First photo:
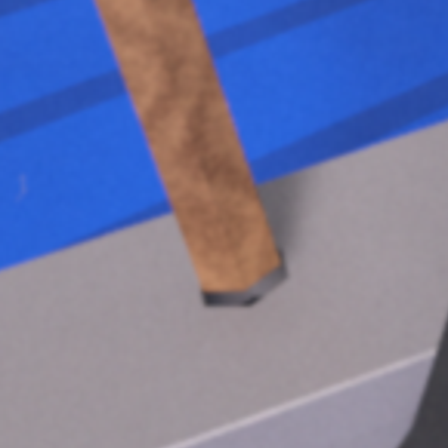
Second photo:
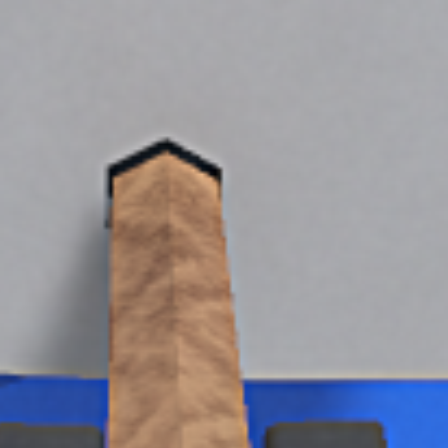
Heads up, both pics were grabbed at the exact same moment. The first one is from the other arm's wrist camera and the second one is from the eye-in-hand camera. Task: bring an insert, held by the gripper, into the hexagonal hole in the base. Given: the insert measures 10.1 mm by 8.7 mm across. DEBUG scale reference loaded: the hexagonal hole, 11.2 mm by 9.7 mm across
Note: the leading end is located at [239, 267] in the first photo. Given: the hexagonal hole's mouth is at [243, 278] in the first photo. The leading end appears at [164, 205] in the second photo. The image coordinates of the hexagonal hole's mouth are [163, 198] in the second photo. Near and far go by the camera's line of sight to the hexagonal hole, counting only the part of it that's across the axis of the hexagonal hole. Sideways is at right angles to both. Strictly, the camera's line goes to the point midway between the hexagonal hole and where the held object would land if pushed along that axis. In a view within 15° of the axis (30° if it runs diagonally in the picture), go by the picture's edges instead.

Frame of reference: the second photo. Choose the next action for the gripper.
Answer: It's lined up and straight, so guide it straight in.

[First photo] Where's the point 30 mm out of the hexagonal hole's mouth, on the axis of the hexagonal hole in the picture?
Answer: [164, 55]

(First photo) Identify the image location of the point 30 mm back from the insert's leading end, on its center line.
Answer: [160, 42]

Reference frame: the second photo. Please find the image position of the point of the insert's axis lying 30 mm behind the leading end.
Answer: [172, 373]

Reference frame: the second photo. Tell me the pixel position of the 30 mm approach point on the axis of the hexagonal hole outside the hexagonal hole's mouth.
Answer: [172, 363]

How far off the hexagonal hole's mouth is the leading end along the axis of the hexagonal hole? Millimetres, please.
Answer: 1.6 mm

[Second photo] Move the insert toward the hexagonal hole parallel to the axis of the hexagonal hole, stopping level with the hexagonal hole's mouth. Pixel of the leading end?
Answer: [164, 197]

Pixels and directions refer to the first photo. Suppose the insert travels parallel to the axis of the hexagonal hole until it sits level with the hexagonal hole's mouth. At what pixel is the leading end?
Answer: [243, 278]
